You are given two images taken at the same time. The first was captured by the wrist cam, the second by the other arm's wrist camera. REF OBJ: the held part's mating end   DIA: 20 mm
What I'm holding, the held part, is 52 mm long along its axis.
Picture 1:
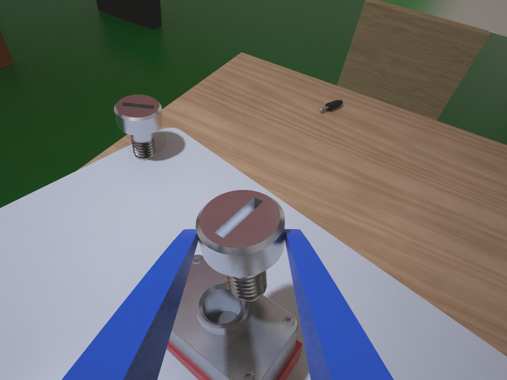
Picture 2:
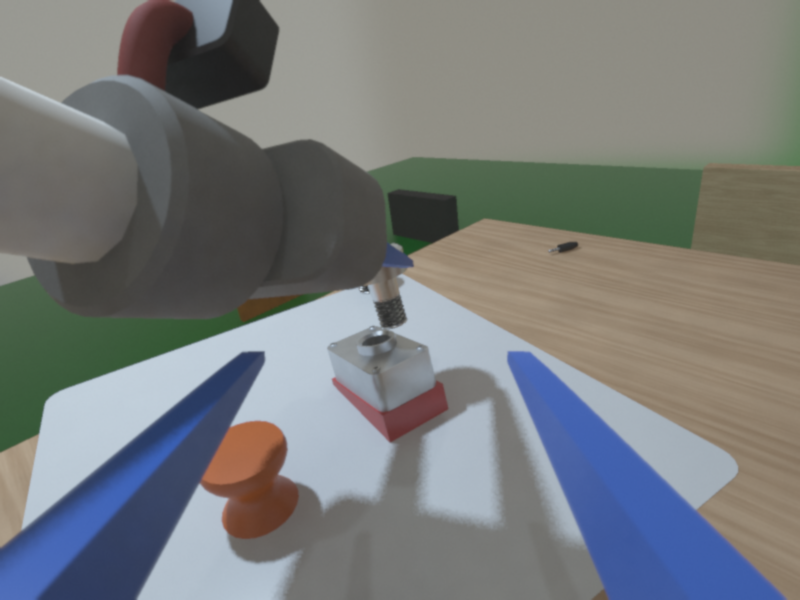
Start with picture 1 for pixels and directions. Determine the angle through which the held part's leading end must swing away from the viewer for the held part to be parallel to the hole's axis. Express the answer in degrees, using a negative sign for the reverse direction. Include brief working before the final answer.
Leading end at (248, 285)
50 mm back along its center line: (240, 219)
If it were straight, that would be at (244, 217)
The difference has a component of 0.8 px toward the viewer
At about 1.67 px/mm, that's 0.8 / 1.67 = 0.5 mm
Its back end leans asin(0.5 / 50) = 1° that way, so its leading end points away from the viewer
So: -1
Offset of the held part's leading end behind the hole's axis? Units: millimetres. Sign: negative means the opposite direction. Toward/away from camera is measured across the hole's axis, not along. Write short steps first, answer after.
Picture 1: leading end at (248, 285), hole at (222, 303)
Picture 2: leading end at (394, 323), hole at (375, 338)
Let g be the gap along the axis, d the offset away from picture 1's camera, and s the offset to the right in picture 1
s ≈ 14.5 mm
In picture 1 it looks 6.4 mm out along the axis: 0.52 g + 0.85 d - 0.06 s = 6.4
In picture 2 it looks 6.3 mm out along the axis: 0.93 g + 0.33 d - 0.13 s = 6.3
Solving: g = 7.4 mm, d = 4.0 mm
So: 4.0
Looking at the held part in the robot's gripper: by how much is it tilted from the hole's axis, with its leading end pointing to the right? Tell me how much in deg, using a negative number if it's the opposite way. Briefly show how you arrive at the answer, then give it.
Leading end at (248, 285)
50 mm back along its center line: (240, 219)
If it were straight, that would be at (244, 217)
The difference has a component of 4.7 px to the left
At about 2.35 px/mm, that's 4.7 / 2.35 = 2.0 mm
Its back end leans asin(2.0 / 50) = 2° that way, so its leading end points to the right
So: 2
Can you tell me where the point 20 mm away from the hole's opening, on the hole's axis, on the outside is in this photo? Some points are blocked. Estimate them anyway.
(218, 281)
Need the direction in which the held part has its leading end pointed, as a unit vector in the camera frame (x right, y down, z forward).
[0.06, 0.75, 0.66]
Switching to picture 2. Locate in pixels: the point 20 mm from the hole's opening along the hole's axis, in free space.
(368, 311)
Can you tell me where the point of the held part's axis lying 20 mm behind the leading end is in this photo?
(386, 296)
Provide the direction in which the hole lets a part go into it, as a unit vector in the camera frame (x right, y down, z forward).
[0.22, 0.93, 0.30]
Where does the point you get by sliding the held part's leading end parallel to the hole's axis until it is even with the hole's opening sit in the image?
(396, 333)
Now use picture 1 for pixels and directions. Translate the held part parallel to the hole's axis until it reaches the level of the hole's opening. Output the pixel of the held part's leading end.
(248, 293)
